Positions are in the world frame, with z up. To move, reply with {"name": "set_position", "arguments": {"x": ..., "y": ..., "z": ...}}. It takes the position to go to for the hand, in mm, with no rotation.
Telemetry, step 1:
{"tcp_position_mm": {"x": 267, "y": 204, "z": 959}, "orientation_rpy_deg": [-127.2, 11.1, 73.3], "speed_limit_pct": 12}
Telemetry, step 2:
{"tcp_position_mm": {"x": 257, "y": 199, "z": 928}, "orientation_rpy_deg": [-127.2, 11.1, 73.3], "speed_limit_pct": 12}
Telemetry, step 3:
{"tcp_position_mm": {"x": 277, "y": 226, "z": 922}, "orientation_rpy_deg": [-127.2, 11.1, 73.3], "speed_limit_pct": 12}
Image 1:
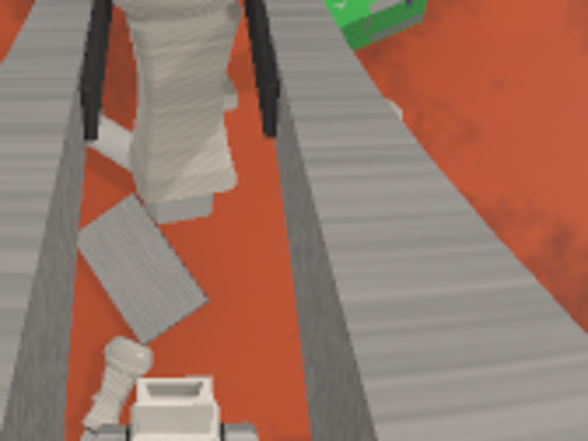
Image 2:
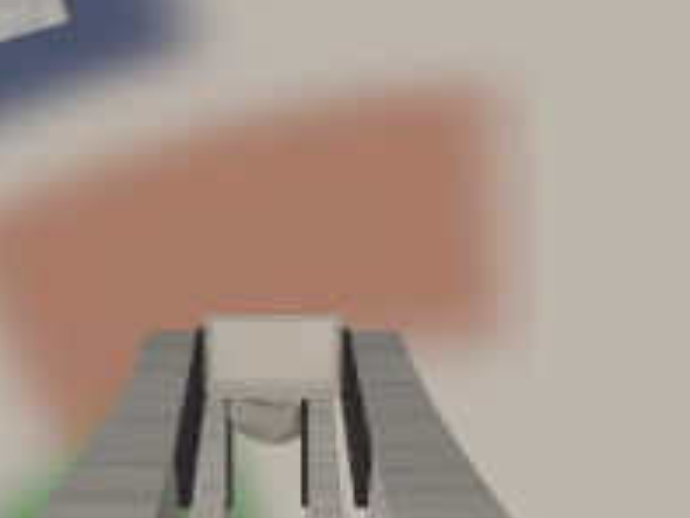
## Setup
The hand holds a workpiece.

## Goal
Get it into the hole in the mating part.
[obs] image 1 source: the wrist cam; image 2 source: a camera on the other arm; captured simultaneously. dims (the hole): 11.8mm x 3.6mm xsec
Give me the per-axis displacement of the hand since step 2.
{"x": 20, "y": 27, "z": -6}

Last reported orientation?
[-127.2, 11.1, 73.3]

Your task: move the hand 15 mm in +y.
{"name": "set_position", "arguments": {"x": 277, "y": 241, "z": 922}}
